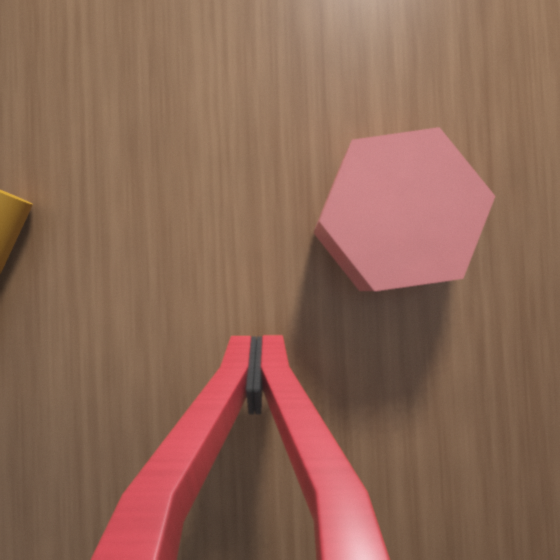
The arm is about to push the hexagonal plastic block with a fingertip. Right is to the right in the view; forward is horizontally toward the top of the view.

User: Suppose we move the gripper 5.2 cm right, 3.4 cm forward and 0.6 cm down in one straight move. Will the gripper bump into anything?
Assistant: Yes.

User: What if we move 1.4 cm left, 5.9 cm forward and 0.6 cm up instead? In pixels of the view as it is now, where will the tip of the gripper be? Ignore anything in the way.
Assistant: [219, 191]
